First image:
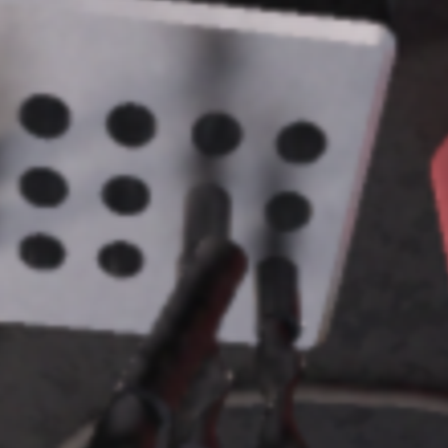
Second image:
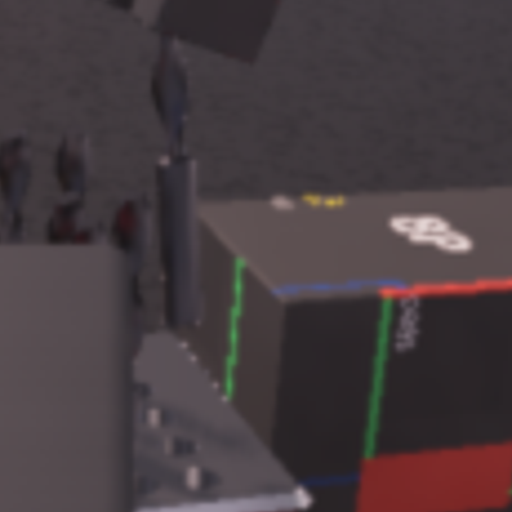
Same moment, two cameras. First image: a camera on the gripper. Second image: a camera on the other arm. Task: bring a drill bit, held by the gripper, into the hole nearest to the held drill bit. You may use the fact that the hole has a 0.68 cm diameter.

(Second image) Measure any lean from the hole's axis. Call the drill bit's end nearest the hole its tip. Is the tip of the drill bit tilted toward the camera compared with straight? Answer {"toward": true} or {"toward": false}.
{"toward": true}

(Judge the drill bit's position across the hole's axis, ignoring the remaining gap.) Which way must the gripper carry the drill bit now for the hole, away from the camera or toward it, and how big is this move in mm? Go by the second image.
Away from the camera, 1.5 mm.

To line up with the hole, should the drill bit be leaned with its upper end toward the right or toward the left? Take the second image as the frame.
Its upper end should be leaned toward the right.

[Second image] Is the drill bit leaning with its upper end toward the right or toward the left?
Its upper end is leaning toward the left.
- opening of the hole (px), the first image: [216, 134]
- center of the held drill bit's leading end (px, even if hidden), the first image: [224, 256]
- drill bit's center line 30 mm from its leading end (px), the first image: [130, 429]
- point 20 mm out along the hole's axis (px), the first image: [216, 230]
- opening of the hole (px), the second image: [177, 446]
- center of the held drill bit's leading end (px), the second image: [183, 325]
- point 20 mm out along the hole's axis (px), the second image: [186, 339]
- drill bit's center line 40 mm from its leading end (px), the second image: [171, 83]
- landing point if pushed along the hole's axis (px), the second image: [173, 450]
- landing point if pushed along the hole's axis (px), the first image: [224, 143]

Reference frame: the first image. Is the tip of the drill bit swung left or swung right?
It's swung right.

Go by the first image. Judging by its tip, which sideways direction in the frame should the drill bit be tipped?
Left
